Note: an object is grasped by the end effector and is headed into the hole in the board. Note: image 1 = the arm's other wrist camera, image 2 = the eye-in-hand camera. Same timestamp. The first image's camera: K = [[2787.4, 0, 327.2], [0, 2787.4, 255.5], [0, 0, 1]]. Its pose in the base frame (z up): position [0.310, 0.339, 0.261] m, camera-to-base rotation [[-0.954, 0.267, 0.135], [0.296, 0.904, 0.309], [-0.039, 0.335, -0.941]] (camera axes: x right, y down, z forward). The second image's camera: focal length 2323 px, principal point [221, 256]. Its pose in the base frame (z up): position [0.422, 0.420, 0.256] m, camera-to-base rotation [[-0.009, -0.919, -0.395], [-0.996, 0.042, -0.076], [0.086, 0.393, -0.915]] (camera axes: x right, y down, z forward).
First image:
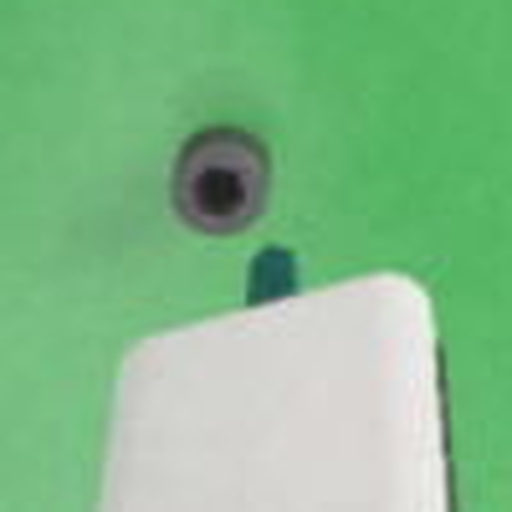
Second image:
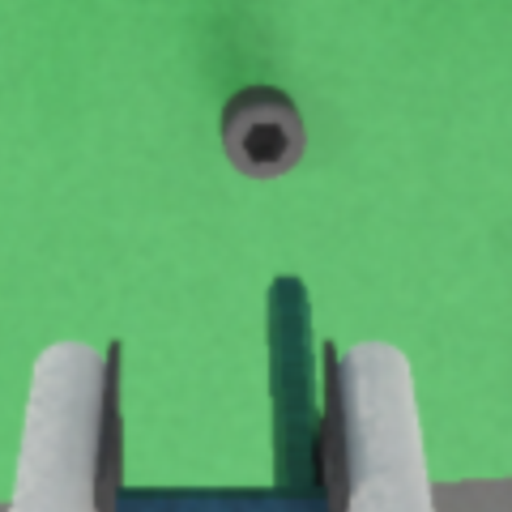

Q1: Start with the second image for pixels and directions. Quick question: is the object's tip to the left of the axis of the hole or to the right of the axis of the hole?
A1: left
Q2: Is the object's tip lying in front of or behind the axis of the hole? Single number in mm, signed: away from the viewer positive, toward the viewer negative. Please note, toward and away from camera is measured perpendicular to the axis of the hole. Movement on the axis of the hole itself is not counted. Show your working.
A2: The second image: tip at [287, 290], hole at [265, 143]
The first image: tip at [274, 265], hole at [219, 191]
Let g be the gap along the axis, d the offset away from the second image's camera, and s the offset to the right in the second image
s ≈ -1.7 mm
In the second image it looks 12.7 mm out along the axis: 0.36 g + 0.93 d + 0.01 s = 12.7
In the first image it looks 4.1 mm out along the axis: 0.32 g - 0.68 d - 0.66 s = 4.1
Solving: g = 21.0 mm, d = 5.5 mm
Final answer: +5.5
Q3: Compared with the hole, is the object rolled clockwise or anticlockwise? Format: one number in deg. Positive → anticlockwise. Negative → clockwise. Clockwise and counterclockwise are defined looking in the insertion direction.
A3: 0
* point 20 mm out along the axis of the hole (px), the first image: [197, 279]
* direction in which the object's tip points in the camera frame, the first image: [0.00, -0.41, 0.91]
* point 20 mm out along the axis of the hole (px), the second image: [289, 224]
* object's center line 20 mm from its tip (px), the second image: [294, 398]
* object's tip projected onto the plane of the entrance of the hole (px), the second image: [262, 200]
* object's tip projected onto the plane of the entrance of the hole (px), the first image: [290, 175]
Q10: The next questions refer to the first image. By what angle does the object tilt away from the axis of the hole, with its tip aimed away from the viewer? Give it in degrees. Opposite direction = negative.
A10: -4
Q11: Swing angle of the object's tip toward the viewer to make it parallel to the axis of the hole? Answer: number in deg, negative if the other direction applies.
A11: -4
